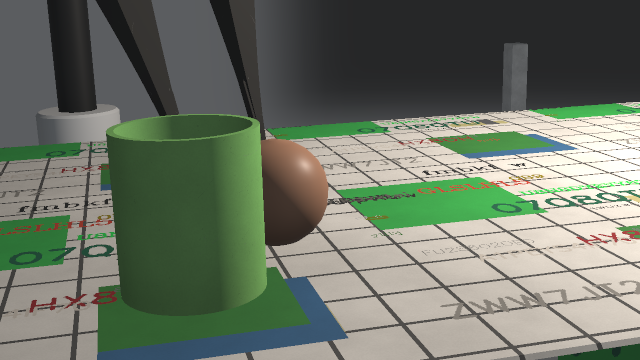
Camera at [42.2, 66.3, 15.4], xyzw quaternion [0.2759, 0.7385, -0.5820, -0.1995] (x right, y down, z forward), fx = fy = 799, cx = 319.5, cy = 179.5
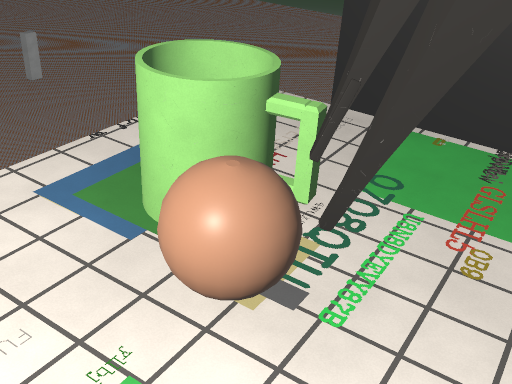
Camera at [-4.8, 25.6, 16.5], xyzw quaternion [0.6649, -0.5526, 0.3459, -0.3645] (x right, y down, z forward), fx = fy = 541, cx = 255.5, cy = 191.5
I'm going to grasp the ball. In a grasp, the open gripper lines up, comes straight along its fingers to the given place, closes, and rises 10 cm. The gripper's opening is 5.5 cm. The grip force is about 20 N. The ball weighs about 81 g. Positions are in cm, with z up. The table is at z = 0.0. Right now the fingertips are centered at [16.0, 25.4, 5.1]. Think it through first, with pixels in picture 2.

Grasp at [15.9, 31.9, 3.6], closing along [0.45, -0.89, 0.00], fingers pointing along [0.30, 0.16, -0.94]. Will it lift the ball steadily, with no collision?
Open fingertips: [111, 209] and [230, 195]
Their height above the table: 3.6 cm
Way in: a finger hits the ball at [240, 156].
Answer: No
